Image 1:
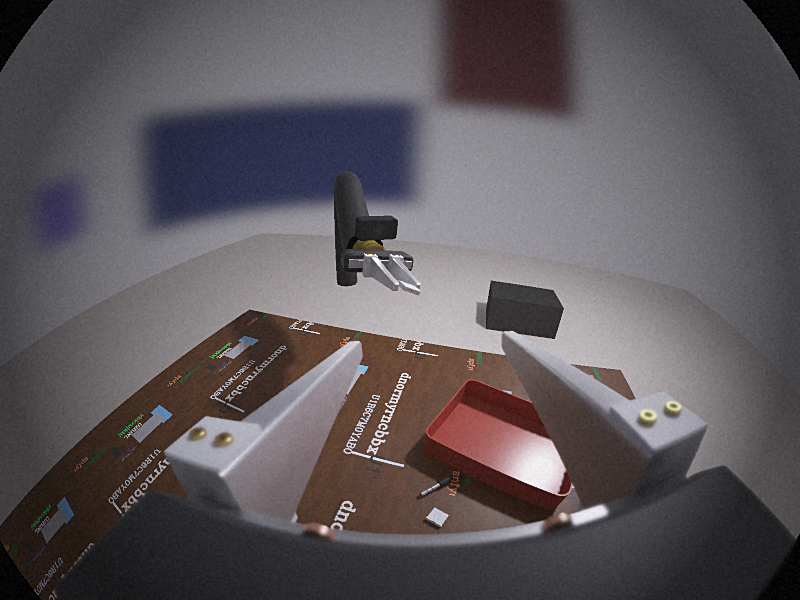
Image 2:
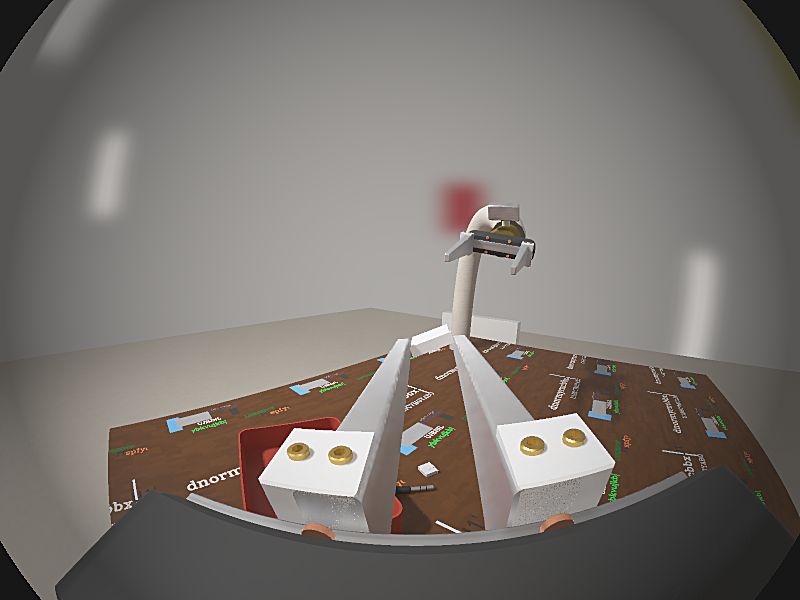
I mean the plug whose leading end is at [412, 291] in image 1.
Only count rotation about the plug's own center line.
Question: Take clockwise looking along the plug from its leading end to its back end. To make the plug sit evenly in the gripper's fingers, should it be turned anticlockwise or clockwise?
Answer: anticlockwise
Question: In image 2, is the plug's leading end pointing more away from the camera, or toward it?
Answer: away
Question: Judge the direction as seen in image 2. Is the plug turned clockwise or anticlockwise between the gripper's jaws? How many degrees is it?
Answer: 18° anticlockwise
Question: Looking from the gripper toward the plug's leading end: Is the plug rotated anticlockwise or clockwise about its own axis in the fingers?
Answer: anticlockwise
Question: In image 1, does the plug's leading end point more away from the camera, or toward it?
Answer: toward
